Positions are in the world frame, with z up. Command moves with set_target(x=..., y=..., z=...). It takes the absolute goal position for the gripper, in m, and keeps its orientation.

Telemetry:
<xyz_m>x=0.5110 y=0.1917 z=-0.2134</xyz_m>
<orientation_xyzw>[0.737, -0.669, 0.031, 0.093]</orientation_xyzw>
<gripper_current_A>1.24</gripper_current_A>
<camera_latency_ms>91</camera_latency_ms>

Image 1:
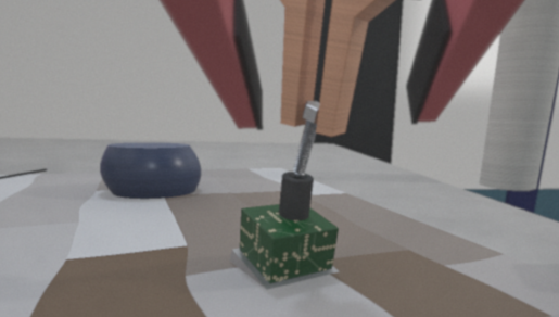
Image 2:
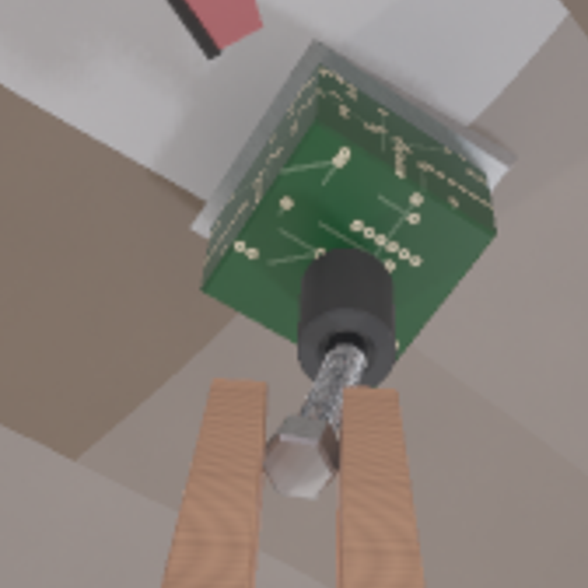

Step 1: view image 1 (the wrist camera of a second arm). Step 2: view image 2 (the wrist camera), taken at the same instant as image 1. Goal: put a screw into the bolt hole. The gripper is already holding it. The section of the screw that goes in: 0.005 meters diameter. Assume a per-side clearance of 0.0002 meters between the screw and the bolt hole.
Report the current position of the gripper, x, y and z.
x=0.5110 y=0.1917 z=-0.2134
